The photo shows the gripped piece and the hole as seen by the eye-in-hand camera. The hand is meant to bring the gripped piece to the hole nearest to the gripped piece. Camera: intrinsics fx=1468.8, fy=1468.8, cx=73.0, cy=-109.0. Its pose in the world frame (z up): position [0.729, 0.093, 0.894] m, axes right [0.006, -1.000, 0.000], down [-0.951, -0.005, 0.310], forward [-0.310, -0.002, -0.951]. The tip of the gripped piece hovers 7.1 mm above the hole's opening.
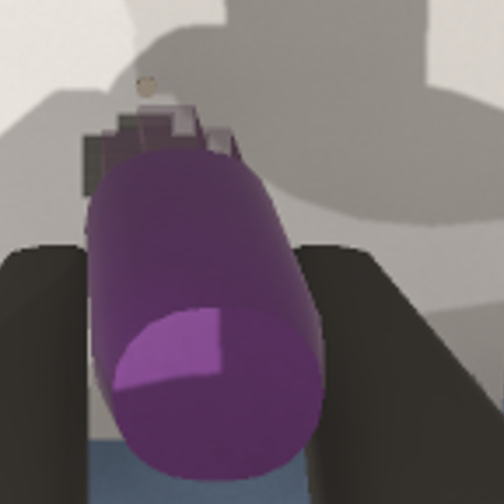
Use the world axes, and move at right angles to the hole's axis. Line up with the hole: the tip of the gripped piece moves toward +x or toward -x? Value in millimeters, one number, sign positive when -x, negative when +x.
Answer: +4.3
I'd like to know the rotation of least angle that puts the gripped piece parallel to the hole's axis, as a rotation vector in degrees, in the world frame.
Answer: [-1, -9, 0]
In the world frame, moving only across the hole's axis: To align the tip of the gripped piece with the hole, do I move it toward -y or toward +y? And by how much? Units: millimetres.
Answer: +y, 1.5 mm
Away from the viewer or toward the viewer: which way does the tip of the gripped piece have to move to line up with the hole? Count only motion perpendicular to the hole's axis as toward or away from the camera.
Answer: Away
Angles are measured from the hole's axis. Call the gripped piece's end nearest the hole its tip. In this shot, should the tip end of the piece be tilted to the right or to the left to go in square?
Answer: It should be tilted to the right.
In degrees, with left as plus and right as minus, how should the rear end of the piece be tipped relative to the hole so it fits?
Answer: +2°
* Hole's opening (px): (144, 166)
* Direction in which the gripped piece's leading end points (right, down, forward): [-0.01, -0.15, 0.99]
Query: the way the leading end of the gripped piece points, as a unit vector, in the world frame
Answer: [-0.16, 0.01, -0.99]
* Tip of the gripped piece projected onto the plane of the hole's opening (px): (161, 126)
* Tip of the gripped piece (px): (165, 163)
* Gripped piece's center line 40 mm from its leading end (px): (213, 376)
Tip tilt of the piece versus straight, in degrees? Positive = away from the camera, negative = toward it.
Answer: +9°
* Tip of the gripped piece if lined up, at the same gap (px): (148, 205)
